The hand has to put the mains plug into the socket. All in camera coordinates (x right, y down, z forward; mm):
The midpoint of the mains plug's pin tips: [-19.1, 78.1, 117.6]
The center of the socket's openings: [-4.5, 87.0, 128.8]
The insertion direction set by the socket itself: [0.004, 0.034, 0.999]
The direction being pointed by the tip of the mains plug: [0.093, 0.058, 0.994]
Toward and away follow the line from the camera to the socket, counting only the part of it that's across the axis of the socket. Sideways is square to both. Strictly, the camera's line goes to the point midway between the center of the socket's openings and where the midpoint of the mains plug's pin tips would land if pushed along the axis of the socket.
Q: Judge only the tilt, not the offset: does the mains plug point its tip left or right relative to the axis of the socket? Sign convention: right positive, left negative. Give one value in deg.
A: 5
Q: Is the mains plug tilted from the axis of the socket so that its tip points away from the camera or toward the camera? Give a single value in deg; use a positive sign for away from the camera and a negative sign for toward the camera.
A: 1
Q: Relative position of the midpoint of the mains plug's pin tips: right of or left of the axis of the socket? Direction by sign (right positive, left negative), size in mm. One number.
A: -15.7
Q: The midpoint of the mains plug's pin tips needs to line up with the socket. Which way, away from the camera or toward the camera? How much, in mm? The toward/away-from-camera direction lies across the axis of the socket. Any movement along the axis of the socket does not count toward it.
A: 6.2 mm away
